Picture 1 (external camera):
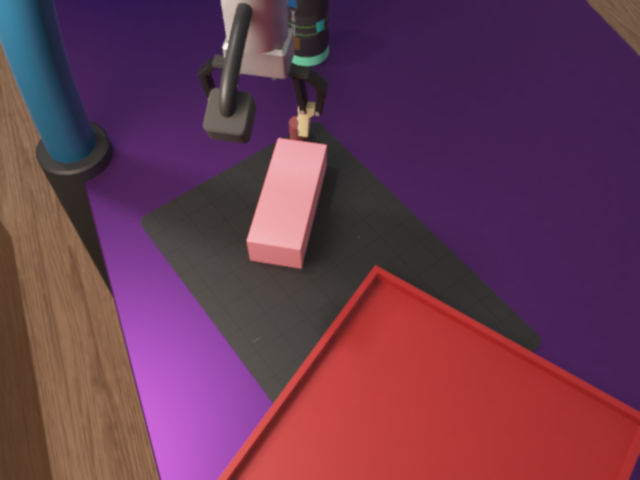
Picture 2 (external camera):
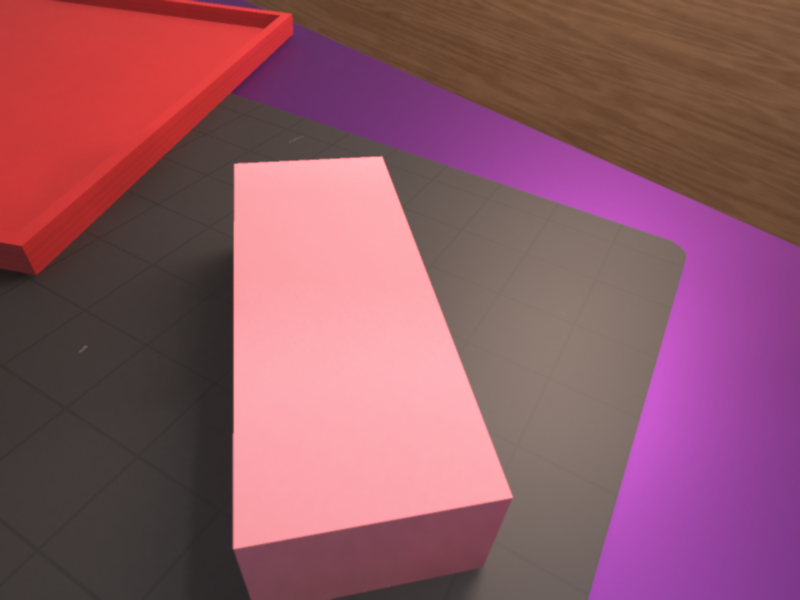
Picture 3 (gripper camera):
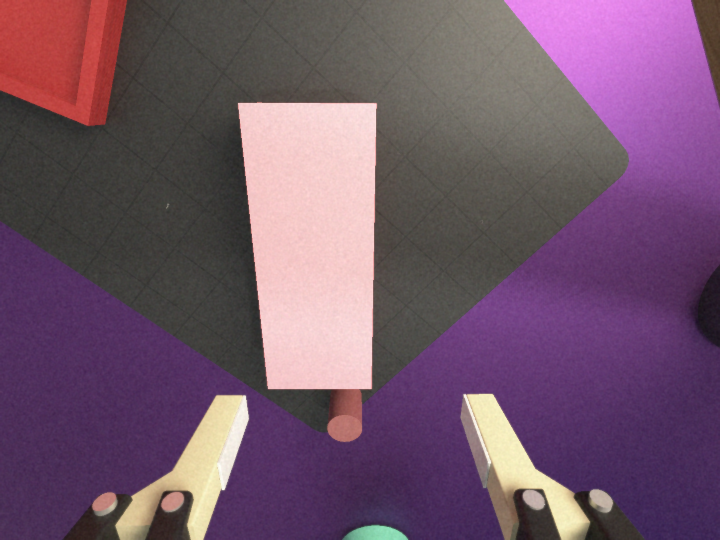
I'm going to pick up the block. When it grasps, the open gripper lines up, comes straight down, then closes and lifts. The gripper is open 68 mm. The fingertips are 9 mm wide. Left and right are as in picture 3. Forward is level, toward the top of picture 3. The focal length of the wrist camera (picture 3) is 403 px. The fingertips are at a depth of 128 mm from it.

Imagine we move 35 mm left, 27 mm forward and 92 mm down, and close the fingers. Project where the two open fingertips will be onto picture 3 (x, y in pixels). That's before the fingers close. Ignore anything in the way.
(218, 236) and (354, 236)

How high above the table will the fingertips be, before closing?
34 mm

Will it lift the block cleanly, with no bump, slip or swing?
No.

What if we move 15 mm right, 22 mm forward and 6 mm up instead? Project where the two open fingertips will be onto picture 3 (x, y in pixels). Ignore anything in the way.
(286, 360) and (525, 359)

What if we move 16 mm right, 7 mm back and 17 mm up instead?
(292, 467) and (531, 466)

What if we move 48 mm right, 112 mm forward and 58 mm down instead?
(394, 31) and (592, 31)

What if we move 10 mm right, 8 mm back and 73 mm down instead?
(305, 316) and (444, 316)

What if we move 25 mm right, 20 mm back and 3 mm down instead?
(329, 445) and (526, 444)

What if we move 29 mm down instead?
(267, 354) and (444, 353)

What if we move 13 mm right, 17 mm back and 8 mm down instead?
(295, 428) and (488, 427)

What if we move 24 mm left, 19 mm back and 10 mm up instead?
(168, 479) and (387, 477)
